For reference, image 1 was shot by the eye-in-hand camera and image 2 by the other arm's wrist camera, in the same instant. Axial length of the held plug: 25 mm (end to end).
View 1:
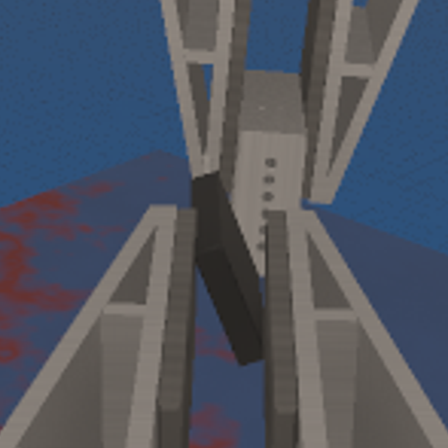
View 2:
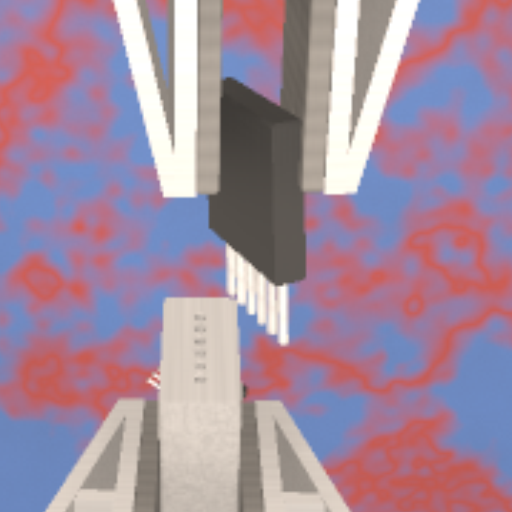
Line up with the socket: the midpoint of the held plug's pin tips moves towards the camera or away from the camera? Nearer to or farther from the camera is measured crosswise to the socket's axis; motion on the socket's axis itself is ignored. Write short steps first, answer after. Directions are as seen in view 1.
View 1: leading end at [223, 196], socket at [266, 205]
View 2: leading end at [256, 317], socket at [200, 346]
Let g be the gap along the axis, d the offset away from view 1's camera, and s the offset to the right in view 1
s ≈ -5.8 mm
In view 1 it looks -1.3 mm out along the axis: 0.44 g + 0.9 d + 0.03 s = -1.3
In view 2 it looks 3.3 mm out along the axis: 0.83 g + 0.55 d - 0.05 s = 3.3
Solving: g = 6.6 mm, d = -4.5 mm
Answer: Away

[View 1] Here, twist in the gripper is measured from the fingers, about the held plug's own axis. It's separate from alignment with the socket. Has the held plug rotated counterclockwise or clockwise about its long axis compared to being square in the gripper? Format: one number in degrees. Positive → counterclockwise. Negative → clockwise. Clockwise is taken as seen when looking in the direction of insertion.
20

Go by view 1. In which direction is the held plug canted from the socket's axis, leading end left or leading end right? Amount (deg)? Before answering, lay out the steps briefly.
Leading end at [223, 196]
20 mm back along its center line: [229, 281]
If it were straight, that would be at [220, 272]
The difference has a component of 8.2 px right
At about 8.57 px/mm, that's 8.2 / 8.57 = 1.0 mm
Its tail end leans asin(1.0 / 20) = 3° that way, so its leading end points left
Answer: 3° left

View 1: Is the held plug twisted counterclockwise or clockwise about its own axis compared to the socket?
Counterclockwise

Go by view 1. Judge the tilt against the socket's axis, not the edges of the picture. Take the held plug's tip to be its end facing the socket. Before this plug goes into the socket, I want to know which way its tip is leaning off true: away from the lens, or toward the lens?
Toward the lens

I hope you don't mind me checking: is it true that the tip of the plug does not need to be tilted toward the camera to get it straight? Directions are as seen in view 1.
Yes
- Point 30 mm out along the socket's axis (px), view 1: [271, 322]
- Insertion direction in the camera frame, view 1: [0.03, -0.30, 0.95]
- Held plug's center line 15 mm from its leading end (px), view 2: [253, 192]
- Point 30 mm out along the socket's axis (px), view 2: [202, 106]
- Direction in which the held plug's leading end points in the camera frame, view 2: [0.05, 0.90, 0.43]
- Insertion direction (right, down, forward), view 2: [0.00, 0.88, 0.48]
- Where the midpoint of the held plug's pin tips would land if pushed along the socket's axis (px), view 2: [255, 366]
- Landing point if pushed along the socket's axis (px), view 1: [224, 175]

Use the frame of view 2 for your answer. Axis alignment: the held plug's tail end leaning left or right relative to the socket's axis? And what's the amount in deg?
3° left
